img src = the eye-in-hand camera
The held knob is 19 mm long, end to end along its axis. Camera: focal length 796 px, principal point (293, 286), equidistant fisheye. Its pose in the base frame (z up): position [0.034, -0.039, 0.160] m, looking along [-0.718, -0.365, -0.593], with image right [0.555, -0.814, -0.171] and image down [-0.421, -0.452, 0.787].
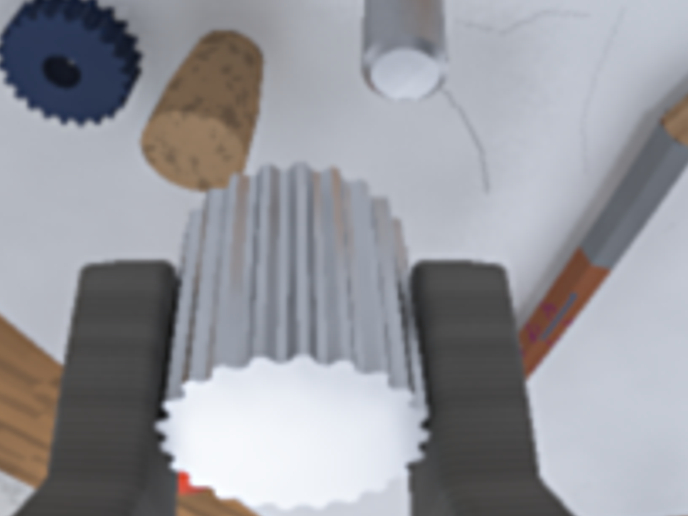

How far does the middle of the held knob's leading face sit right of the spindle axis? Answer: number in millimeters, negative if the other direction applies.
-9
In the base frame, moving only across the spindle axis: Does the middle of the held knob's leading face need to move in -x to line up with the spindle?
No
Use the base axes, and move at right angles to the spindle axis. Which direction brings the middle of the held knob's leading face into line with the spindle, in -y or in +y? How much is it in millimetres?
4 mm -y
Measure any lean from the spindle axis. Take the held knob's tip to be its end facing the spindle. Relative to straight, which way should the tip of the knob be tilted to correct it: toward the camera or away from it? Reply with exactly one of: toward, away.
toward
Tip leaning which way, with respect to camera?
Away from the camera.
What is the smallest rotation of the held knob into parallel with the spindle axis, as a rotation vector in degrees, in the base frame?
[2, -12, -1]
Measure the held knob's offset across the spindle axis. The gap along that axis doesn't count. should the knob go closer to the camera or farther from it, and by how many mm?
closer to the camera, 5 mm
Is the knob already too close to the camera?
No
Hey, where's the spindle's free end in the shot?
(405, 75)
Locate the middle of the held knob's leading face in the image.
(293, 251)
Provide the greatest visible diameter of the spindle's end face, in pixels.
68
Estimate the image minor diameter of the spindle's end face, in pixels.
51
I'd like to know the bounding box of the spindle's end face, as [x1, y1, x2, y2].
[370, 49, 439, 100]
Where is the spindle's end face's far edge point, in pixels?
(402, 100)
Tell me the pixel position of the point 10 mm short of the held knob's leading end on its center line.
(293, 345)
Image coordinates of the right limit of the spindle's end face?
(439, 77)
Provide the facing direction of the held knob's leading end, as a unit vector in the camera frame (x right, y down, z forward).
[0.00, -0.71, 0.70]
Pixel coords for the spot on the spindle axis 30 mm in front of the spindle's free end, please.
(404, 373)
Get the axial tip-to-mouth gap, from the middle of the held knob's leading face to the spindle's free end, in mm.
17
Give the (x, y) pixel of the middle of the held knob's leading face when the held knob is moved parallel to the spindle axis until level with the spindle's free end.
(308, 110)
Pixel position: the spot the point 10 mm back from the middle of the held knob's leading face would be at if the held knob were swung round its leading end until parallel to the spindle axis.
(281, 359)
